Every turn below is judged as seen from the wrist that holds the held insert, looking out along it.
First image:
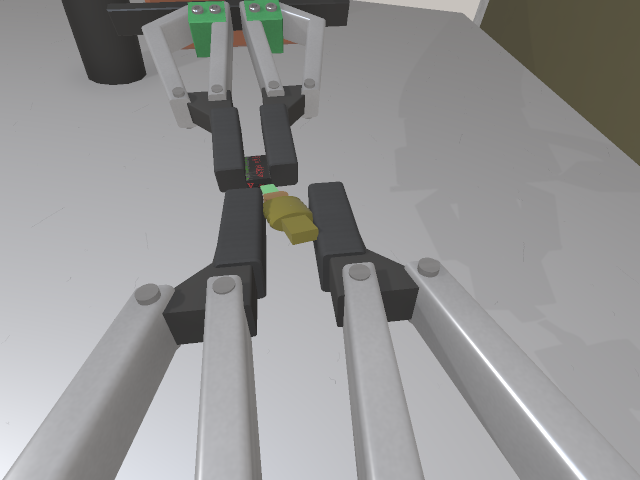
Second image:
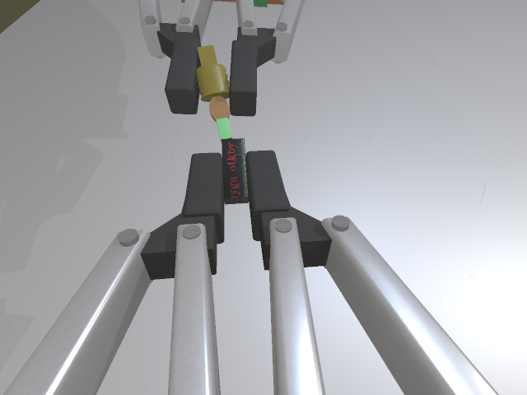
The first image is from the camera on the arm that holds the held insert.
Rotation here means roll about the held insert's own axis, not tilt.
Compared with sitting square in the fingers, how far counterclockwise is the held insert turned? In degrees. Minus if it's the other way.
+1.3
